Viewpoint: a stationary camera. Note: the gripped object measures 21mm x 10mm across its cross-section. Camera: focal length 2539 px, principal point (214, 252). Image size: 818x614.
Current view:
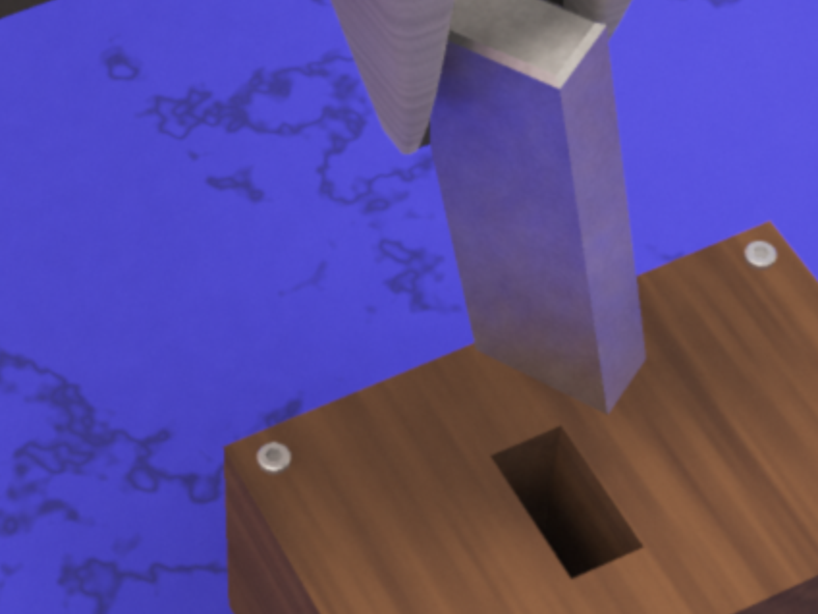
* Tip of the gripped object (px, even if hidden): (560, 357)
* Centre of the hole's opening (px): (566, 500)
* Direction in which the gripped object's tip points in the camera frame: [0.20, 0.54, 0.82]
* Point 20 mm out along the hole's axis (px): (579, 422)
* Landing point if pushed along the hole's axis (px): (546, 450)
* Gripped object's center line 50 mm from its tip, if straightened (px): (596, 118)
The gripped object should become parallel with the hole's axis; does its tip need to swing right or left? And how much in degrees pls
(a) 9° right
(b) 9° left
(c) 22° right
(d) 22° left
b
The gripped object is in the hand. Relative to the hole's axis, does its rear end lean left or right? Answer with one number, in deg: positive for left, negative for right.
9
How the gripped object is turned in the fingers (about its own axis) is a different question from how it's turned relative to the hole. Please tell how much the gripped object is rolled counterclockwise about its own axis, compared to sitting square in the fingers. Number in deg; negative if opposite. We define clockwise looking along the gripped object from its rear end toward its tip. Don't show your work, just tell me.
28
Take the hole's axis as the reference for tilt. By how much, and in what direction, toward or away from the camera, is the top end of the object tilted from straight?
6° toward the camera
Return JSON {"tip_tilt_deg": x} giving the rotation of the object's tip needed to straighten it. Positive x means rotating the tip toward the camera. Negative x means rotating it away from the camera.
{"tip_tilt_deg": 6}
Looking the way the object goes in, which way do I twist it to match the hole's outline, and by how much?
Clockwise, 28°
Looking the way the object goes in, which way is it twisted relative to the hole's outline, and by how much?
Counterclockwise, 28°
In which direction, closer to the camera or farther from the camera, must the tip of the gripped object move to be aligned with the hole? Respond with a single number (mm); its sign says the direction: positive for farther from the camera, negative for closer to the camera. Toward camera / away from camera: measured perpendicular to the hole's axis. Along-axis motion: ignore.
-8.0
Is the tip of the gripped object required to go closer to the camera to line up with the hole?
Yes
